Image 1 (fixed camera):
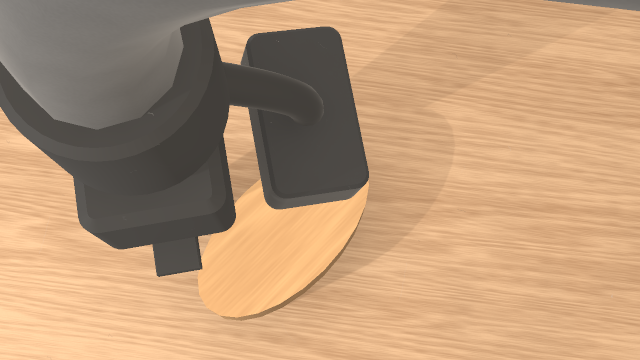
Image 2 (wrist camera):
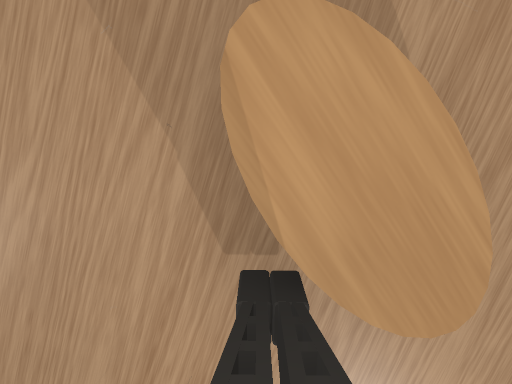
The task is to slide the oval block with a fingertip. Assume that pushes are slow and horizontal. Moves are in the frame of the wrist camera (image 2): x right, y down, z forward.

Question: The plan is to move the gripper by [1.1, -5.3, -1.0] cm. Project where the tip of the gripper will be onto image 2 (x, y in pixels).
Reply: [306, 131]

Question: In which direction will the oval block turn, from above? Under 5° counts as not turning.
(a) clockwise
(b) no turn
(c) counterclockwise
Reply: a

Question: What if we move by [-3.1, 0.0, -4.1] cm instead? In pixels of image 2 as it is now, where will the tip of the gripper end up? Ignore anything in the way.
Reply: [132, 350]
